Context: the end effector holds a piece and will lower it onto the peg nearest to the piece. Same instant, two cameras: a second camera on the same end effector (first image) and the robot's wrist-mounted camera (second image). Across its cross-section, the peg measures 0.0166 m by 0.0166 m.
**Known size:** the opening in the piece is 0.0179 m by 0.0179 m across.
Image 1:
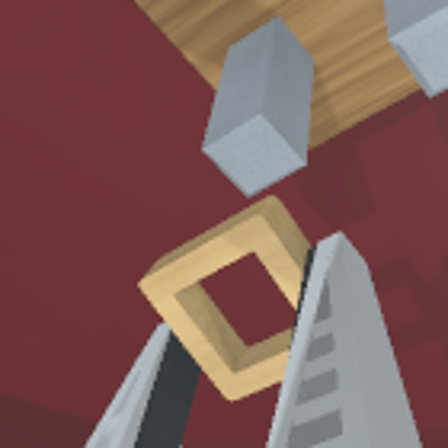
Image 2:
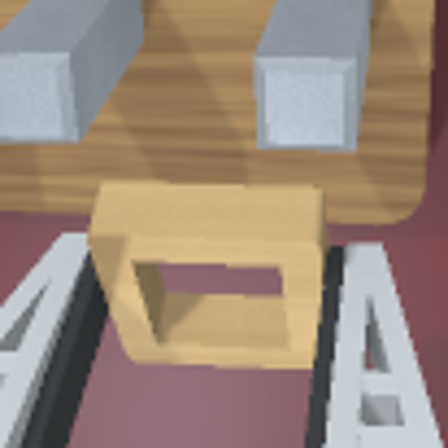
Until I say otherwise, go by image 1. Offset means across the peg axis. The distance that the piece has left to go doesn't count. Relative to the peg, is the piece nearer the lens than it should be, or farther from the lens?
Nearer
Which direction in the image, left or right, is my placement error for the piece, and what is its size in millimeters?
Right, 4.0 mm
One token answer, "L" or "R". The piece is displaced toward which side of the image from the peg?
R
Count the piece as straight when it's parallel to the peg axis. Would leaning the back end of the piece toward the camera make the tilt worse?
Yes
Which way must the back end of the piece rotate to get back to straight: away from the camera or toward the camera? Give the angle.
Away from the camera, 14°
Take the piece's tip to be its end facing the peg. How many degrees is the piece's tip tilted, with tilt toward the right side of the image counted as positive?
14°
